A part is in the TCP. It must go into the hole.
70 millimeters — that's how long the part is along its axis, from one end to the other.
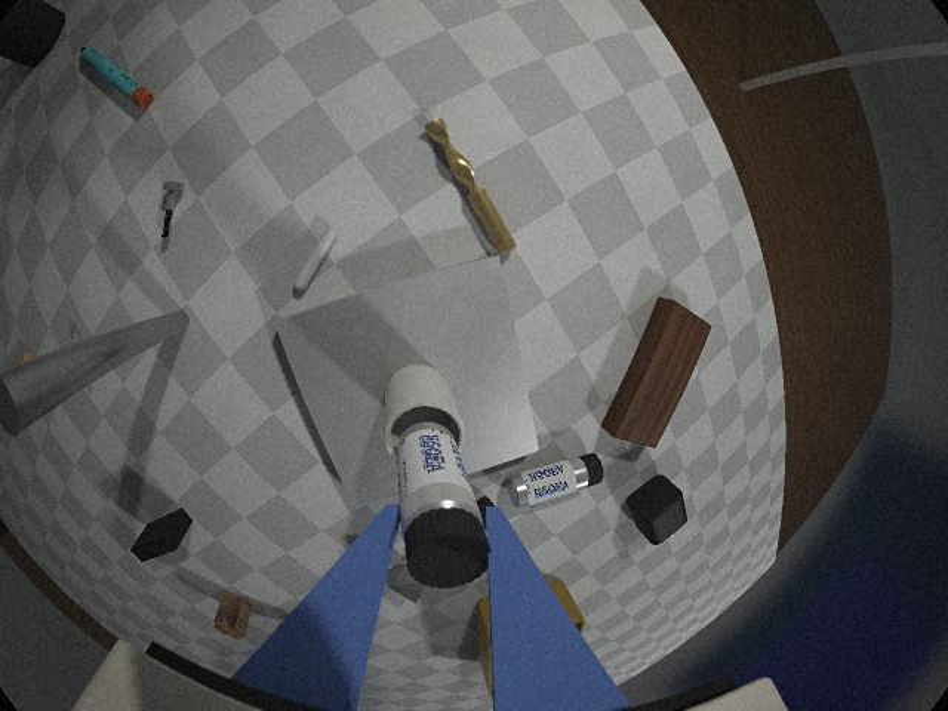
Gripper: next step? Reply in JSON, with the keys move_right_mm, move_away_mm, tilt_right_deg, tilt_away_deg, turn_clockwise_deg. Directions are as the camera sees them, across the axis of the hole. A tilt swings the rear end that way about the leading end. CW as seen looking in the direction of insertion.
{"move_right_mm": 0.2, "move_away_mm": -1.7, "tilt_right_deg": 0, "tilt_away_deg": 0, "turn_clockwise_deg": 0}
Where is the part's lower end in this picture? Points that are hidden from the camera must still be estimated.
[425, 446]
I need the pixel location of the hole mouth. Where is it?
[425, 439]
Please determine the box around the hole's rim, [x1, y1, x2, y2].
[390, 407, 459, 468]
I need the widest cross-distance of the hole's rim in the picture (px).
70 px
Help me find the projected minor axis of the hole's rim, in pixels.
60 px
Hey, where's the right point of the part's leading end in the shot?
[450, 441]
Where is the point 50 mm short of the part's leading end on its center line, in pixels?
[440, 519]
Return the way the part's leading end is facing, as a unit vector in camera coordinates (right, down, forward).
[-0.21, -0.28, 0.94]
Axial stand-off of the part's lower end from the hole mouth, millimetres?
3.4 mm
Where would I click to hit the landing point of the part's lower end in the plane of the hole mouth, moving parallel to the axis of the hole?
[425, 442]
